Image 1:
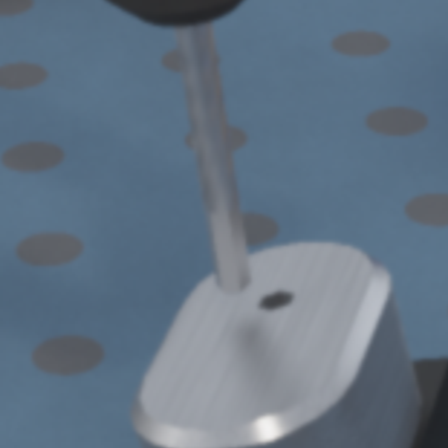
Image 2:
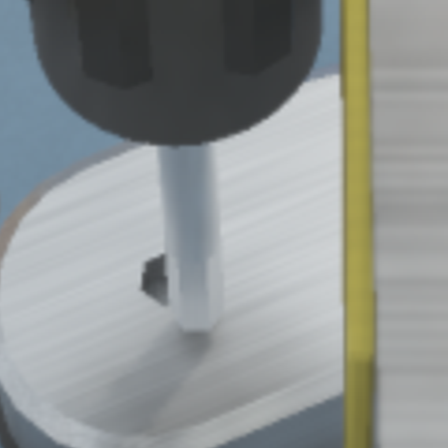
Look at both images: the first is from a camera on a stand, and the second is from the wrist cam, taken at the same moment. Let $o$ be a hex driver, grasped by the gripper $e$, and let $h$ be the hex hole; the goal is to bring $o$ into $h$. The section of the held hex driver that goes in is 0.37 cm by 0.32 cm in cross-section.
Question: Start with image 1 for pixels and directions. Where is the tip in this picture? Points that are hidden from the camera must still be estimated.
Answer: (234, 285)

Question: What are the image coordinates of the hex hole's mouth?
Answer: (276, 300)

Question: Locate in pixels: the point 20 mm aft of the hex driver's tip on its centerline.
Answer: (207, 116)

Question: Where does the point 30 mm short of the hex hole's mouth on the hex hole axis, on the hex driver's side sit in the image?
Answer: (202, 37)

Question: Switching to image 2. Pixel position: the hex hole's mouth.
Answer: (168, 278)

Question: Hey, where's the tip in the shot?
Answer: (197, 310)

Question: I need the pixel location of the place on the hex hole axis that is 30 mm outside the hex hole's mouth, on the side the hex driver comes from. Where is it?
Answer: (149, 108)

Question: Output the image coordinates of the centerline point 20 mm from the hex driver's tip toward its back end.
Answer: (187, 160)

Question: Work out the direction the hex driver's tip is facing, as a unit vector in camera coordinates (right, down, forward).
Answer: [0.00, 0.58, 0.82]

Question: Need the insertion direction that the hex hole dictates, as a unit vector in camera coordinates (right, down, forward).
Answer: [0.00, 0.45, 0.89]

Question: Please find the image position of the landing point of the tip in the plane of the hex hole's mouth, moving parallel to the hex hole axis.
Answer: (198, 322)

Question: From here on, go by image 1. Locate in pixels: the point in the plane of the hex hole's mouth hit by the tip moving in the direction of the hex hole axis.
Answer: (240, 307)

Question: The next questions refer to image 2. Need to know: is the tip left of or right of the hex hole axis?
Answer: Right

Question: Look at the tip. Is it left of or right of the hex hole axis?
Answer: Right

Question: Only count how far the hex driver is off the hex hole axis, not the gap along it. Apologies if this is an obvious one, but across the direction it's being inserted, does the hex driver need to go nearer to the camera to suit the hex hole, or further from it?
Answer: further

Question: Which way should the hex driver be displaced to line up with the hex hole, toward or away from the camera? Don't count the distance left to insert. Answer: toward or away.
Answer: away

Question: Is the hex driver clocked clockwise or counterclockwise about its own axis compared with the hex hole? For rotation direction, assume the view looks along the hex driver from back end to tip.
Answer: Clockwise

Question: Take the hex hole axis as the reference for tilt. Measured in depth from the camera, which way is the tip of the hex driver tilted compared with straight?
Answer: Toward the camera

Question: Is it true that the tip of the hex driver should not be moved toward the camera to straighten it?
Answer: Yes

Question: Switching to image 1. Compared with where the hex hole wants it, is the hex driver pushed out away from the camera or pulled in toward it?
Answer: Pushed out

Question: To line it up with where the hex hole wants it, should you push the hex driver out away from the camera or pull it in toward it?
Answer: Pull in
